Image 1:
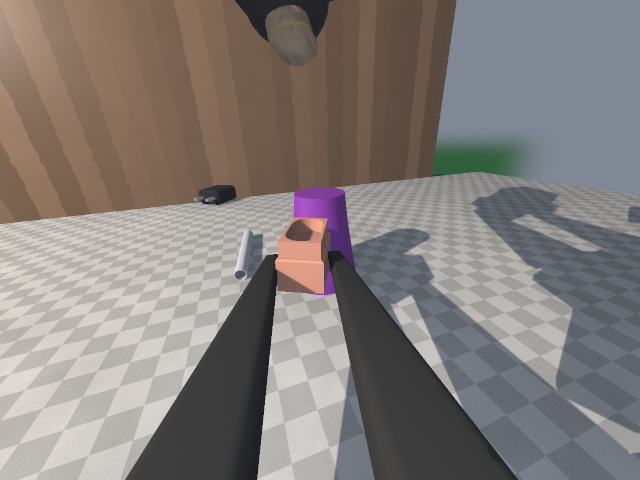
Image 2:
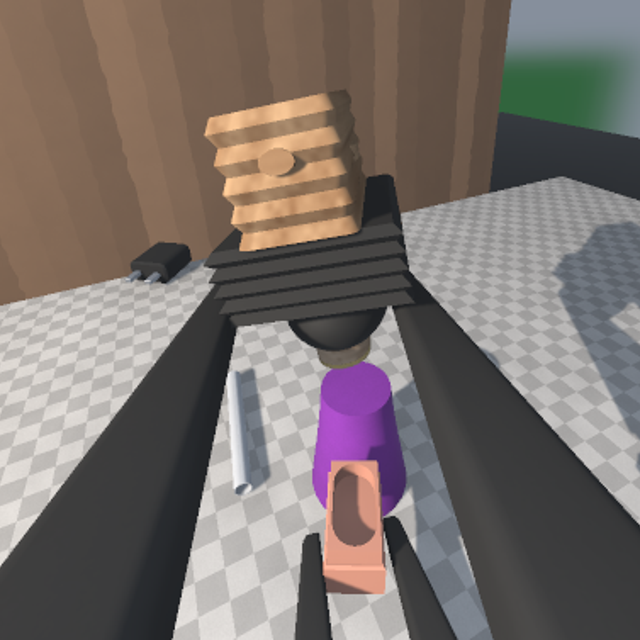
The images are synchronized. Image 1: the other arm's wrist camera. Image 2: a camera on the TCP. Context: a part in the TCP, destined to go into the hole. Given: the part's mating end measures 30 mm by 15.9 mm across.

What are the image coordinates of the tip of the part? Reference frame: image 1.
[297, 60]
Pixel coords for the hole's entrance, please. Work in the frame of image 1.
[305, 228]
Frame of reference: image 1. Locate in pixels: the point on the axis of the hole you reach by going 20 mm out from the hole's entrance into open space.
[304, 188]
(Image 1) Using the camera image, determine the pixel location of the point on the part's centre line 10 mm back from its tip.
[292, 31]
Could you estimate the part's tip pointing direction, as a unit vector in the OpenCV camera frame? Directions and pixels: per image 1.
[0.18, 0.95, 0.27]
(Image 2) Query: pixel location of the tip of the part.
[349, 349]
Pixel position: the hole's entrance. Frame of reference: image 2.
[354, 501]
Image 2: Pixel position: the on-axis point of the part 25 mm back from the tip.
[332, 280]
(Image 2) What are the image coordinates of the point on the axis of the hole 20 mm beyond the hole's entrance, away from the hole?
[354, 467]
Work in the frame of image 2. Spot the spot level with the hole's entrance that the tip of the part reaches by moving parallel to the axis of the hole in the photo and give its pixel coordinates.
[349, 488]
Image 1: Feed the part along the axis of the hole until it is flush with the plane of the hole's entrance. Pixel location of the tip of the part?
[303, 225]
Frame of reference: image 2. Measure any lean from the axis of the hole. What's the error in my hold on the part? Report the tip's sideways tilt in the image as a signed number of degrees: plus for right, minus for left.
11.0°
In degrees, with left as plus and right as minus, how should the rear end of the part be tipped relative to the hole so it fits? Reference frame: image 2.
-11.0°
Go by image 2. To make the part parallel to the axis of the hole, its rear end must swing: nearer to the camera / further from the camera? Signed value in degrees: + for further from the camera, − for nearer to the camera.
-6.5
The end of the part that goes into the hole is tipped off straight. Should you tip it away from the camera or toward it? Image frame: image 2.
away
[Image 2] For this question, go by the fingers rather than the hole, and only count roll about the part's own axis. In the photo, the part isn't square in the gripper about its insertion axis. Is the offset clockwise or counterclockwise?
Clockwise
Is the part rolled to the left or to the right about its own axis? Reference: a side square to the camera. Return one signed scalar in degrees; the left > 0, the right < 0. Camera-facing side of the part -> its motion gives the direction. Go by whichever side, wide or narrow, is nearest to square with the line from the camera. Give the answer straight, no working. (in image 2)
11.5
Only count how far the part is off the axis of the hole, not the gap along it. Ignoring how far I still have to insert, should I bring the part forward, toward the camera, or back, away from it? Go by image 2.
I should bring it forward.
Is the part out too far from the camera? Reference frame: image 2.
Yes
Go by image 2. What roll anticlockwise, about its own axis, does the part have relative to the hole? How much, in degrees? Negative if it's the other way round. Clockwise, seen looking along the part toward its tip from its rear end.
-2.6
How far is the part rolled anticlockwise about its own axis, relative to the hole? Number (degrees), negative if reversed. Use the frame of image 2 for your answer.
-2.6
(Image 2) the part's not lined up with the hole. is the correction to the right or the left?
to the right
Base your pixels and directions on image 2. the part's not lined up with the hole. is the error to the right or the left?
to the left
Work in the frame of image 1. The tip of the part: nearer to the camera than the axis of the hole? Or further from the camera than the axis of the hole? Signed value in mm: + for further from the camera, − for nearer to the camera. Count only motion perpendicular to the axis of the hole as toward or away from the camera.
5.0
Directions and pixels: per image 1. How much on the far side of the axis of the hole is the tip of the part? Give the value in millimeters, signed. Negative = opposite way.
5.0
